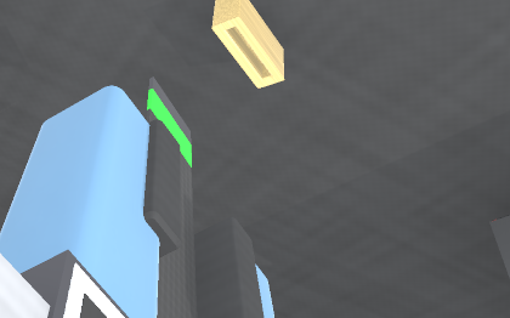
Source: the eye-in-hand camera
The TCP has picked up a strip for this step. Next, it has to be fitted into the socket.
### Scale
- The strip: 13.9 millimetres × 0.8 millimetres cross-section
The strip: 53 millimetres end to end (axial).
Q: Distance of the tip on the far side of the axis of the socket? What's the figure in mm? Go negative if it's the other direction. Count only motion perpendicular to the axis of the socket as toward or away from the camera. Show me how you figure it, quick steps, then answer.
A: Tip at (170, 105), socket at (248, 54)
Gap along the axis ≈ 14.8 mm
Pushed straight in, it lands at (180, 50)
Its miss has a component of 5.4 px away from the camera
Scale that way ≈ 3.44 px/mm
Offset = 5.4 / 3.44 = 1.6 mm
=> +1.6

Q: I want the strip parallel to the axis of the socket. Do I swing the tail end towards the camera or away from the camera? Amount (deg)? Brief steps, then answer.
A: If it were straight, the strip would be seen about 50° from end-on
It's seen about 34° from end-on
Its tail end leans 50 - 34 = 16° towards the camera, so its tip points away from the camera
=> 16° away

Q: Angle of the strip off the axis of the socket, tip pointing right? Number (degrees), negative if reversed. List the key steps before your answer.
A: Tip at (170, 105)
30 mm back along its center line: (168, 232)
If it were straight, that would be at (139, 269)
The difference has a component of 26.2 px right
At about 7.13 px/mm, that's 26.2 / 7.13 = 3.7 mm
Its tail end leans asin(3.7 / 30) = 7° that way, so its tip points left
=> -7

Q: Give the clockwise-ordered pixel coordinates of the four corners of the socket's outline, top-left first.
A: (225, 31), (234, 27), (271, 76), (262, 79)

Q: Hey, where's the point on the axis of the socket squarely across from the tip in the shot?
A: (246, 110)
